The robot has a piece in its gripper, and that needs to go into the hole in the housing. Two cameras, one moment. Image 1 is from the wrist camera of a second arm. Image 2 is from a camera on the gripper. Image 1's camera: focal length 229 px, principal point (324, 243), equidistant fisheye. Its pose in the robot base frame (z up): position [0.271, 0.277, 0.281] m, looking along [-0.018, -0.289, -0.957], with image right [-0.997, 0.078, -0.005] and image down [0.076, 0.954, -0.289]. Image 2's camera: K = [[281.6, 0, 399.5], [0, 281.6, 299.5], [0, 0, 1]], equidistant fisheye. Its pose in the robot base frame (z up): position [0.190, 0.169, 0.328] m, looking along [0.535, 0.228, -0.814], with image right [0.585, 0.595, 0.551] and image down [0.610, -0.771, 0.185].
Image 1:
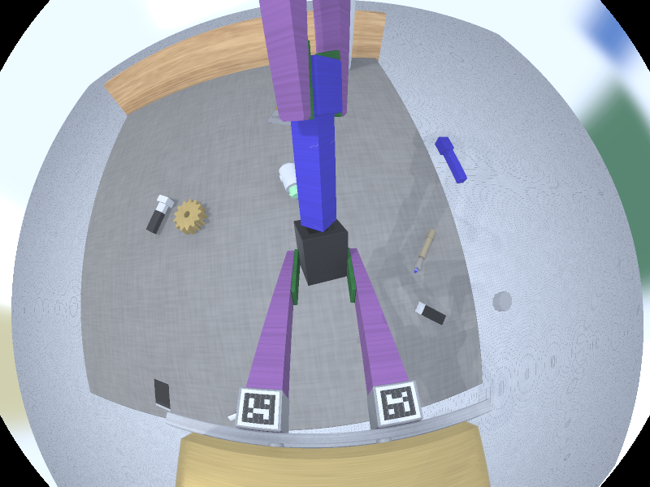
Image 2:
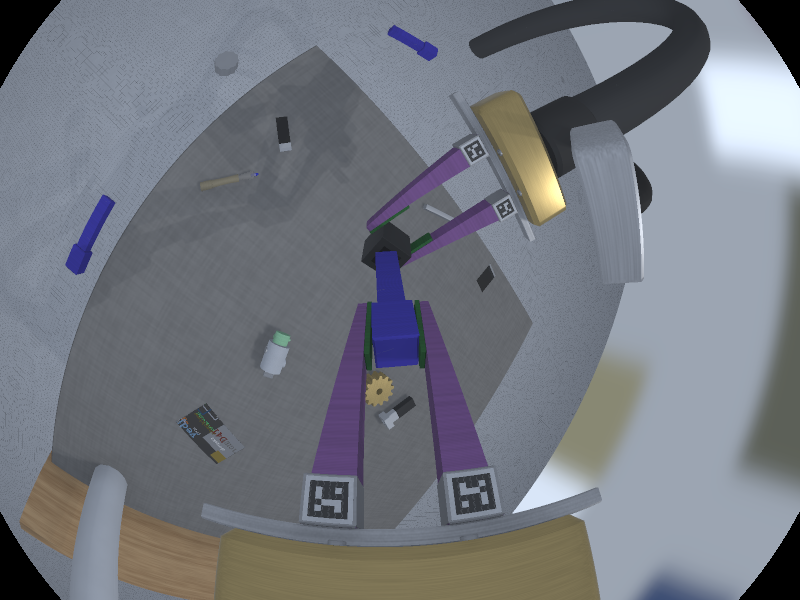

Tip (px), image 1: (319, 223)
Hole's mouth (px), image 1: (319, 225)
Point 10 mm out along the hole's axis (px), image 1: (317, 209)
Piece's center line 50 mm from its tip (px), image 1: (313, 134)
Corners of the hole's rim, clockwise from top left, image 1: (303, 222), (327, 218), (336, 228), (309, 234)
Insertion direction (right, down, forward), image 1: [0.06, 0.85, 0.52]
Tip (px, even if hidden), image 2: (386, 260)
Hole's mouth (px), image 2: (386, 259)
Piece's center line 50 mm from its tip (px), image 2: (391, 304)
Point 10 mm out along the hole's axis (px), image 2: (385, 267)
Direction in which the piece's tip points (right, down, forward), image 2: [-0.09, -0.60, 0.80]
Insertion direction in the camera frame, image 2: [-0.02, -0.65, 0.76]
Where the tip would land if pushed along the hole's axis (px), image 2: (386, 259)
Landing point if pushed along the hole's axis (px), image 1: (319, 225)
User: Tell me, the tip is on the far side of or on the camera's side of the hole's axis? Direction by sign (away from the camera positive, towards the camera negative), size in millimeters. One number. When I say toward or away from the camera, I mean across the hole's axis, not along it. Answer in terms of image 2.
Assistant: 0
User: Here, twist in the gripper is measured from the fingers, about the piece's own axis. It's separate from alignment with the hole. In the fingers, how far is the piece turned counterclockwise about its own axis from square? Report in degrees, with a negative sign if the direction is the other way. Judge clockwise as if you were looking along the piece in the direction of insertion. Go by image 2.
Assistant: 1
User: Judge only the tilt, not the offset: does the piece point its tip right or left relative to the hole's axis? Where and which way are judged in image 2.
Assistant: Left
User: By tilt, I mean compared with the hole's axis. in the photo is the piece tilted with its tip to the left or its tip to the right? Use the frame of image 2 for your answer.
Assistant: left
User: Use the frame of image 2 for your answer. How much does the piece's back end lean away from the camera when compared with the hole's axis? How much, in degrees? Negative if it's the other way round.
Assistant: -4
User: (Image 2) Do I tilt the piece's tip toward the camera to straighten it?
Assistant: Yes.
